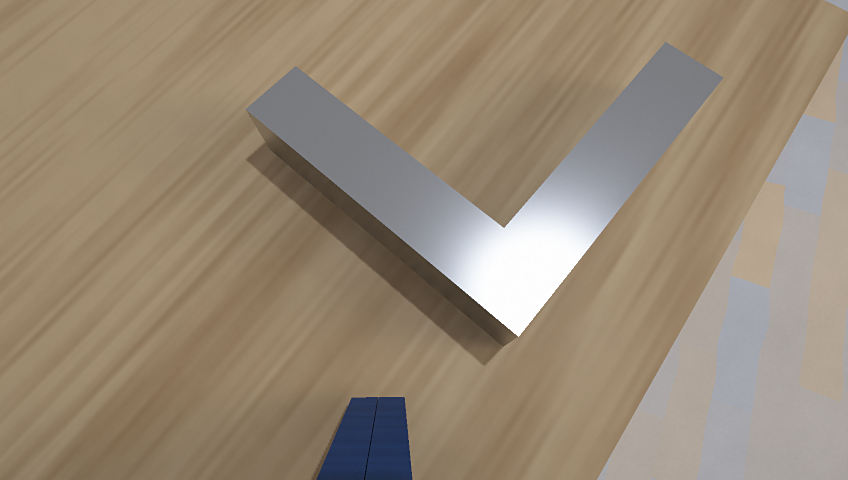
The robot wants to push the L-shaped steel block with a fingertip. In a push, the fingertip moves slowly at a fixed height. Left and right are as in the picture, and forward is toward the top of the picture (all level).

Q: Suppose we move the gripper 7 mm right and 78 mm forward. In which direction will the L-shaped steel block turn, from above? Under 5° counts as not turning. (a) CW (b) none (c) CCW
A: a

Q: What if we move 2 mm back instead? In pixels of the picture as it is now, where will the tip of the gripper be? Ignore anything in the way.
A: [378, 412]
